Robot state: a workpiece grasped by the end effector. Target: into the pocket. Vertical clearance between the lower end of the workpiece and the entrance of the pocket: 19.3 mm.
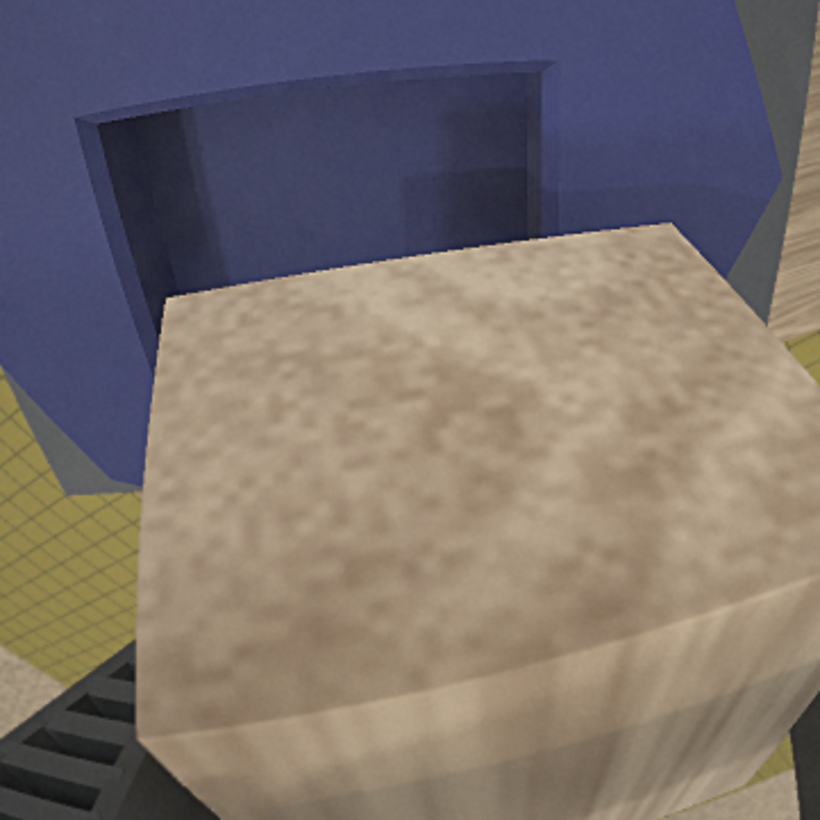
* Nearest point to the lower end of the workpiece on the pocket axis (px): (326, 383)
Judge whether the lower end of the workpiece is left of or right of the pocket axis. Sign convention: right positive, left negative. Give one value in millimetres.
14
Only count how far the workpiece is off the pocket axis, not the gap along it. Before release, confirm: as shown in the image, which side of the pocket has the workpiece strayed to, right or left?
Right
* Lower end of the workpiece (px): (441, 442)
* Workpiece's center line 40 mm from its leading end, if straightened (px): (471, 742)
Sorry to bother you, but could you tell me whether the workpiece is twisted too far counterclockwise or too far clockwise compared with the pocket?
Clockwise
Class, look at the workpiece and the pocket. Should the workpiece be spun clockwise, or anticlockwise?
anticlockwise
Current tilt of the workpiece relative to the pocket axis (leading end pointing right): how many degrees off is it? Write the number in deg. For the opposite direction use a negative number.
-10
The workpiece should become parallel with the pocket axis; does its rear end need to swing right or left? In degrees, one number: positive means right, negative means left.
-10
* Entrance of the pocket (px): (337, 296)
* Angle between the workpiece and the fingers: 18°
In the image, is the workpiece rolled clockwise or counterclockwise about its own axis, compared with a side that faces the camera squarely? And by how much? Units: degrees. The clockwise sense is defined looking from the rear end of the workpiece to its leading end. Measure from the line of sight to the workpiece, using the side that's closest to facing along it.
Clockwise, 10°
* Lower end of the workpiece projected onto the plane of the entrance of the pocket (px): (433, 351)
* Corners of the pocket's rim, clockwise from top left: (91, 129), (544, 75), (542, 431), (197, 462)
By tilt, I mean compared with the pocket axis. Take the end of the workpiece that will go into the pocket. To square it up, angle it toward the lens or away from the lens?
Away from the lens
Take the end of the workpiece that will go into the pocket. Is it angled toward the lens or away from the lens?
Toward the lens
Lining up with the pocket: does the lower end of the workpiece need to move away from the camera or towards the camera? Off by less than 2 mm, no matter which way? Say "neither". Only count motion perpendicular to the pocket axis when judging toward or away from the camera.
Towards
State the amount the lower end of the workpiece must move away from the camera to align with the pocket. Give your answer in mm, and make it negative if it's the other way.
-9
